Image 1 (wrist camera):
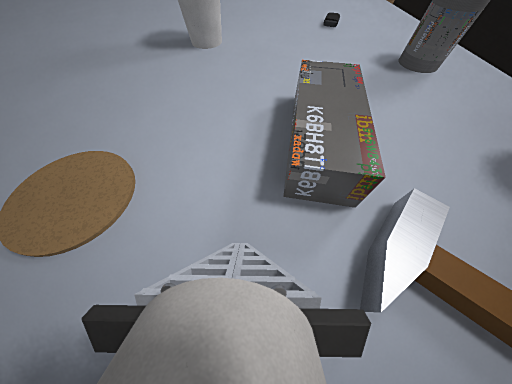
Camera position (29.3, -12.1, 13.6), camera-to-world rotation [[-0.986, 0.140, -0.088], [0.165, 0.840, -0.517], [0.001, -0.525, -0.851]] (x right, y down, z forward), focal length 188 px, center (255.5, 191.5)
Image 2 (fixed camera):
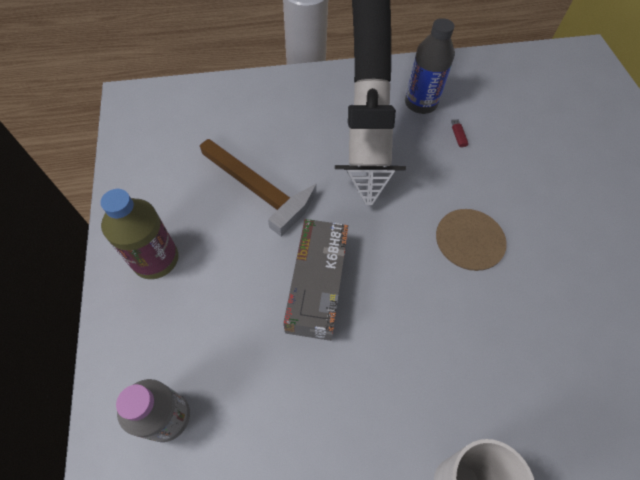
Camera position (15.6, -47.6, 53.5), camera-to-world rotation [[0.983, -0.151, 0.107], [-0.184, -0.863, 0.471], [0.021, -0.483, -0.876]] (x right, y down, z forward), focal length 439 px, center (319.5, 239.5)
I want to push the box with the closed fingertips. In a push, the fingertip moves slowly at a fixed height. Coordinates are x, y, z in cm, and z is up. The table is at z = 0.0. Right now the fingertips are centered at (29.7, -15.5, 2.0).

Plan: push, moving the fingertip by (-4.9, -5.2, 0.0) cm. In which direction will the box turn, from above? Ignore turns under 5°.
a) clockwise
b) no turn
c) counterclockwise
b
